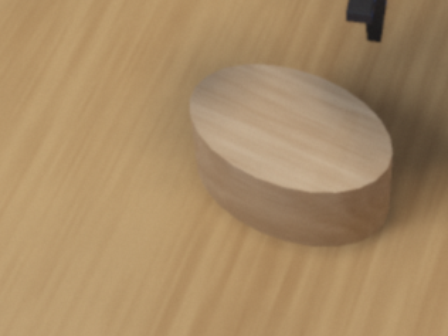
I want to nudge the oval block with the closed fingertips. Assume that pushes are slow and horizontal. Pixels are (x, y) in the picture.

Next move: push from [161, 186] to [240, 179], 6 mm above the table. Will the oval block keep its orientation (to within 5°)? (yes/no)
yes
